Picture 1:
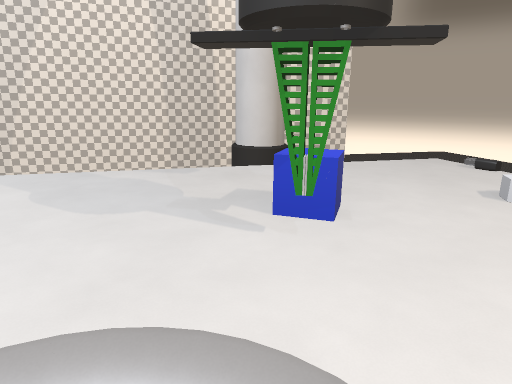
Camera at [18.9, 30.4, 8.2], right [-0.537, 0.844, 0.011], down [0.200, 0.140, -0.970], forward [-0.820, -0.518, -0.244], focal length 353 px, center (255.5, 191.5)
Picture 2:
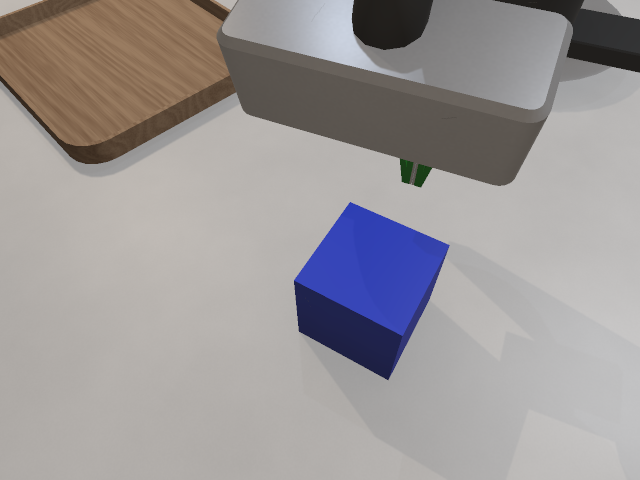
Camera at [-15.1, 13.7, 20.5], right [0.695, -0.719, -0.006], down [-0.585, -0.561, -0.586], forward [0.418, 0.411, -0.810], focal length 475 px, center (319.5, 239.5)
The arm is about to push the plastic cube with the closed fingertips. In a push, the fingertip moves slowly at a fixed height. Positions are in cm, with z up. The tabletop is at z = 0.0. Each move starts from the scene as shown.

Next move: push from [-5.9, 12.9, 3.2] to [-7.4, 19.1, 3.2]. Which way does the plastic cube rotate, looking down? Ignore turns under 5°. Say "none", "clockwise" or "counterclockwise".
clockwise

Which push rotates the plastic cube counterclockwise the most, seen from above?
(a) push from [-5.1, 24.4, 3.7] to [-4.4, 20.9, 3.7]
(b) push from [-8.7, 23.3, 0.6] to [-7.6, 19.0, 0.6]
(b)

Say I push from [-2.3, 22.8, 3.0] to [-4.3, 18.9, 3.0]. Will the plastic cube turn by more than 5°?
Yes.

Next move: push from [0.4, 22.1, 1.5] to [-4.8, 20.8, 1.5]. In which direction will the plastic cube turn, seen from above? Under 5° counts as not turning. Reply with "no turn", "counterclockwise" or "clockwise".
counterclockwise

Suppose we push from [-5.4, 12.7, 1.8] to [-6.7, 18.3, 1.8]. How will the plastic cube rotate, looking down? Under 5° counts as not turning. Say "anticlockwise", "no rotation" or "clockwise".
clockwise

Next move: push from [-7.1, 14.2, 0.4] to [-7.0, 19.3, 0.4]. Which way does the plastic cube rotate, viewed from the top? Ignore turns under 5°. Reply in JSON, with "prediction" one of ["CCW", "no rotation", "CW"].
{"prediction": "CW"}
